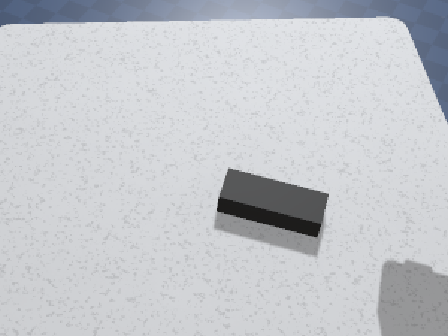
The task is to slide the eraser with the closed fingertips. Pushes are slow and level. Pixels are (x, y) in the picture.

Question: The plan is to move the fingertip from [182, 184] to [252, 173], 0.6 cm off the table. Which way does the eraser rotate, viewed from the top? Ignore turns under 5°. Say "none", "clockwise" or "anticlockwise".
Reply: clockwise
